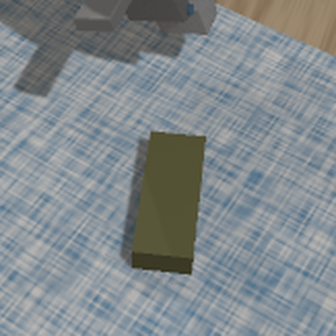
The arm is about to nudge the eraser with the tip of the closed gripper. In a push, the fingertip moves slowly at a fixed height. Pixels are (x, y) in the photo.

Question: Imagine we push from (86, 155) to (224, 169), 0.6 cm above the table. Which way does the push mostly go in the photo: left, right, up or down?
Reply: right

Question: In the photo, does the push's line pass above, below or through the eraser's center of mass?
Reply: Above it

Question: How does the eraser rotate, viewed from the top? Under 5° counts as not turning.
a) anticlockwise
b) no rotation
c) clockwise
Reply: c
